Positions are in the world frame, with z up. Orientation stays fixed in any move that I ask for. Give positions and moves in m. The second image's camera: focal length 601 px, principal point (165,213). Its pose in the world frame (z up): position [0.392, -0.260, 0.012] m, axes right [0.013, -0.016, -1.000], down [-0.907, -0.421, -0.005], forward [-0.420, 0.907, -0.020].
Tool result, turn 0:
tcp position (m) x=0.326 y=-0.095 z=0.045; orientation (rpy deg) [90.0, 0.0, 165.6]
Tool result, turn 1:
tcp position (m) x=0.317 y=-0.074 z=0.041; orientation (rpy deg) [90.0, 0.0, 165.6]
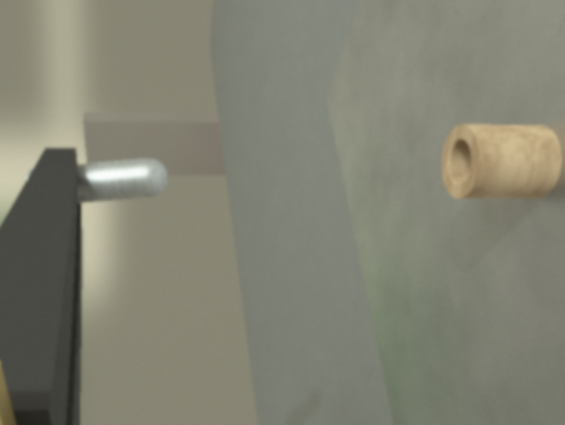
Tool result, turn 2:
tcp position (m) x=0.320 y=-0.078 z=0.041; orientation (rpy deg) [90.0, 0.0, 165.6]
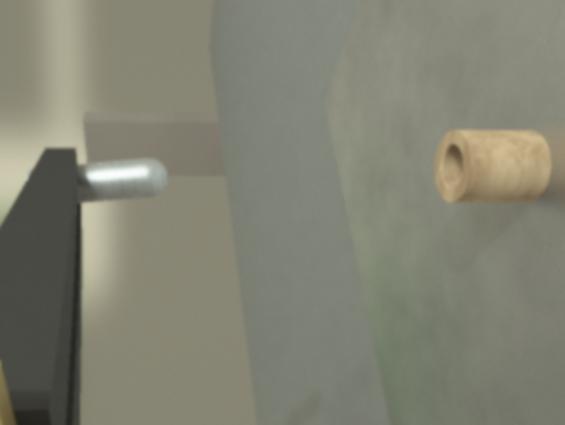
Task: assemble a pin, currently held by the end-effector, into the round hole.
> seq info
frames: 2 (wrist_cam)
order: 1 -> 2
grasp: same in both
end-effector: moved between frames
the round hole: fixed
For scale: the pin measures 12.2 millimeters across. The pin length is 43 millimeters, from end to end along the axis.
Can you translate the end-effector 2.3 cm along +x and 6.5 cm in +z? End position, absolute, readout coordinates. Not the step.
x=0.343 y=-0.078 z=0.106
